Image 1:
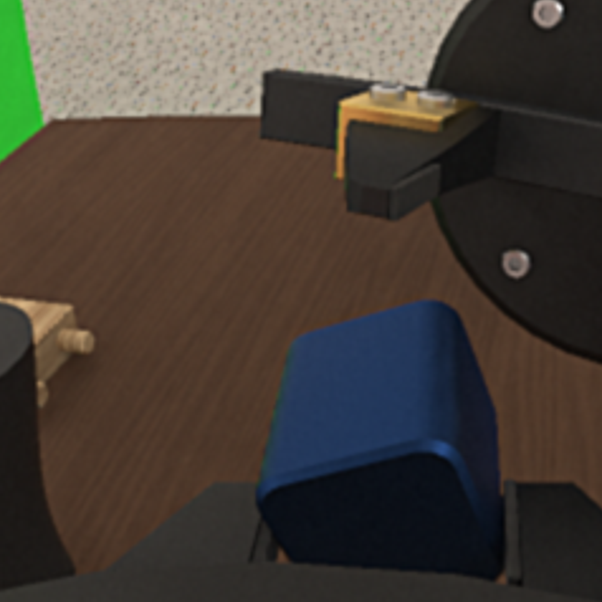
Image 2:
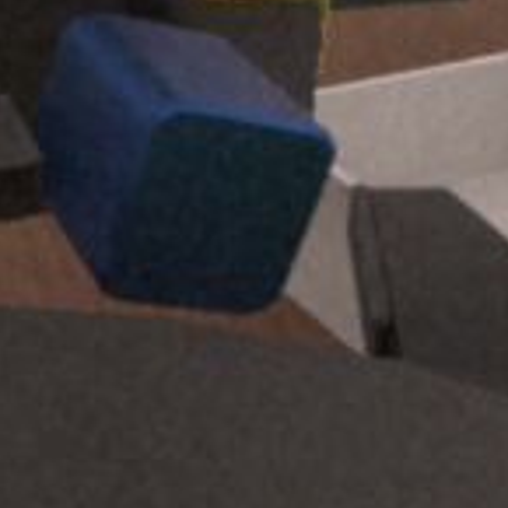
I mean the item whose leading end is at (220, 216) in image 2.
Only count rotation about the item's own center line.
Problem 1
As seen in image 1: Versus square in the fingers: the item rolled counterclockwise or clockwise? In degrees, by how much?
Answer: counterclockwise, 17°
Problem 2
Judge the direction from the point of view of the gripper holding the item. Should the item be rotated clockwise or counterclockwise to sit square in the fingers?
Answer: clockwise
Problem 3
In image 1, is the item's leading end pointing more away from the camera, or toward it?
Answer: away
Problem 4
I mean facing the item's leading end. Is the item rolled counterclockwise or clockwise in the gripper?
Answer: clockwise
